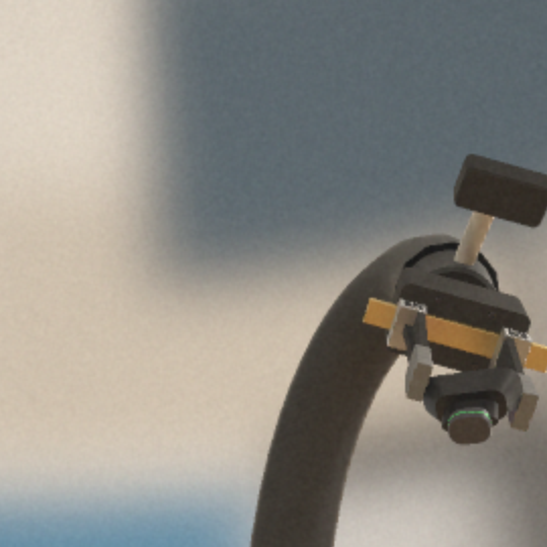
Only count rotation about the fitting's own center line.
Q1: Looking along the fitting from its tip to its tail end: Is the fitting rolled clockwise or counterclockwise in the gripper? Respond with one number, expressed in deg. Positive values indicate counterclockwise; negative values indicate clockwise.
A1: 26
